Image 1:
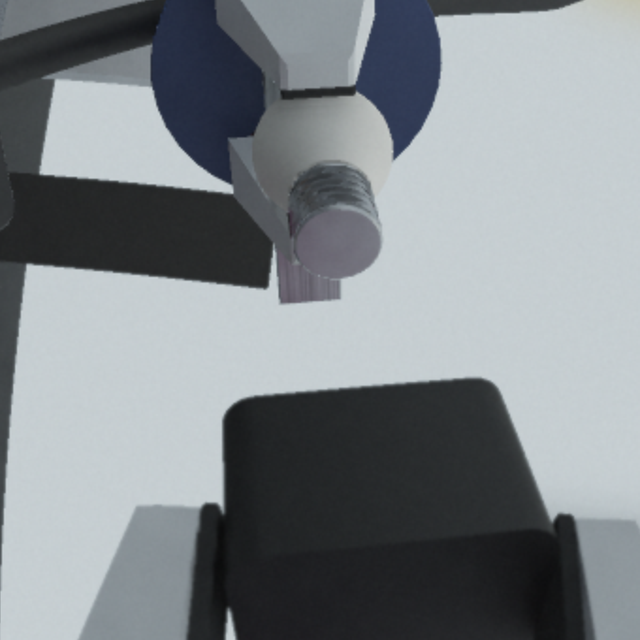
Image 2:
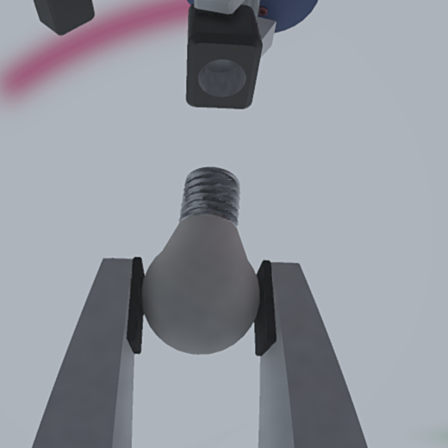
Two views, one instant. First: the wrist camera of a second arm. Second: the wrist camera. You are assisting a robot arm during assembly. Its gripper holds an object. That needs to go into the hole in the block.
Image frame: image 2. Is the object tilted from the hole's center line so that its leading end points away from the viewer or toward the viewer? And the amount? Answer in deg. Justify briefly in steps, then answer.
If it were straight, the object would be seen about 52° from end-on
It's seen about 53° from end-on
Its rear end leans 53 - 52 = 1° away from the viewer, so its leading end points toward the viewer
Answer: toward, 1°
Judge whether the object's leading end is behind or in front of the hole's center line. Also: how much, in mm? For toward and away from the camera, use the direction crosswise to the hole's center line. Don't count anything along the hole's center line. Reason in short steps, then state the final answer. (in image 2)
Image 2: leading end at (212, 182), hole at (222, 78)
Image 1: leading end at (338, 245), hole at (365, 450)
Let g be the gap along the axis, d the offset away from image 2's camera, and s the offset to the right in image 2
s ≈ -4.2 mm
In image 2 it looks 25.3 mm out along the axis: 0.6 g + 0.8 d + 0.02 s = 25.3
In image 1 it looks 30.7 mm out along the axis: 0.69 g - 0.19 d - 0.7 s = 30.7
Solving: g = 40.6 mm, d = 1.3 mm
Answer: behind, 1.3 mm
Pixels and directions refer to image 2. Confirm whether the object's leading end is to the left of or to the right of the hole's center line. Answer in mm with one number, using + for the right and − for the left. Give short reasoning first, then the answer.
Leading end at (212, 182), hole at (222, 78)
Gap along the axis ≈ 40.9 mm
Pushed straight in, it lands at (208, 82)
Its miss has a component of 13.4 px to the left
Scale that way ≈ 3.17 px/mm
Offset = 13.4 / 3.17 = 4.2 mm
Answer: -4.2
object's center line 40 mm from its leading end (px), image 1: (317, 126)
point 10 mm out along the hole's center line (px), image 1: (354, 395)
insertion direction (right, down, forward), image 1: [0.09, 0.67, -0.73]
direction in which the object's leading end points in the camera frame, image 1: [0.08, 0.75, -0.66]
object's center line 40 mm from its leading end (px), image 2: (194, 343)
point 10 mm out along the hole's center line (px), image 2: (223, 98)
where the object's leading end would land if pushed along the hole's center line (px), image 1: (379, 421)
